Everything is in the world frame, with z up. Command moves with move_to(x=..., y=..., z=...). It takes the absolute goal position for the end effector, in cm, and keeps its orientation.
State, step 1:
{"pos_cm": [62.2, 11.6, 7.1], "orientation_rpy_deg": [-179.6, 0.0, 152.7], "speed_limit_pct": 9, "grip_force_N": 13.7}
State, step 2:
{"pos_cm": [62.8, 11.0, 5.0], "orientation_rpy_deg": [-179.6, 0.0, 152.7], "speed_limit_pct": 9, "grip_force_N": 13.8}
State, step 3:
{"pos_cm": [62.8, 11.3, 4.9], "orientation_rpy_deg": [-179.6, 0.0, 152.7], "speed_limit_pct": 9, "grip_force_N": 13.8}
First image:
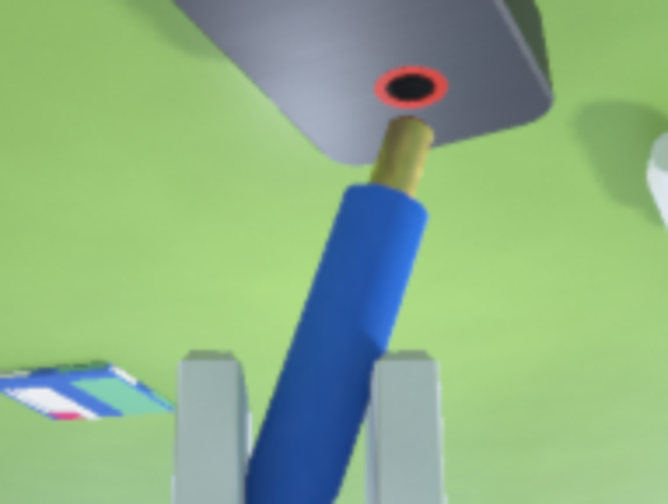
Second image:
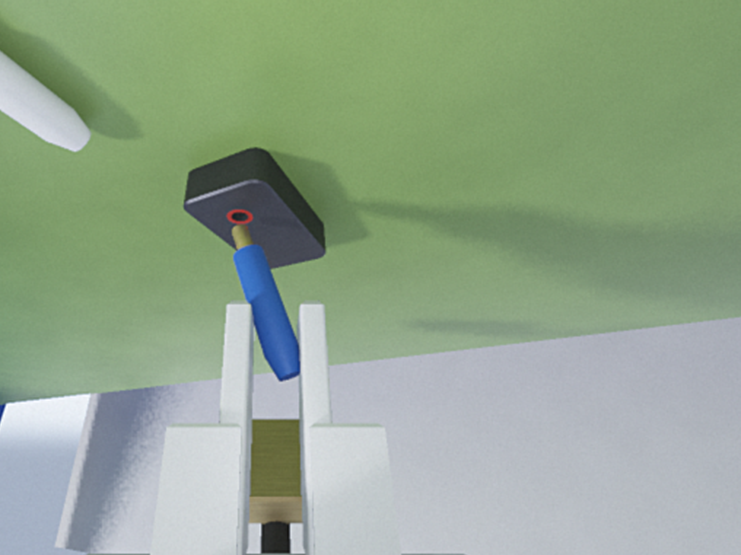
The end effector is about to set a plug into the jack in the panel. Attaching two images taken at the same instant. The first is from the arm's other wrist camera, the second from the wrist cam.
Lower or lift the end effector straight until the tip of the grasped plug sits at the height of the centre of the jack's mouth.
move_to(x=62.8, y=11.3, z=4.4)

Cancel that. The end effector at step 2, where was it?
[62.8, 11.0, 5.0]

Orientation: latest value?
[-179.6, 0.0, 152.7]

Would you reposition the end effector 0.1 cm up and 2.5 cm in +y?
move_to(x=62.8, y=13.8, z=5.0)
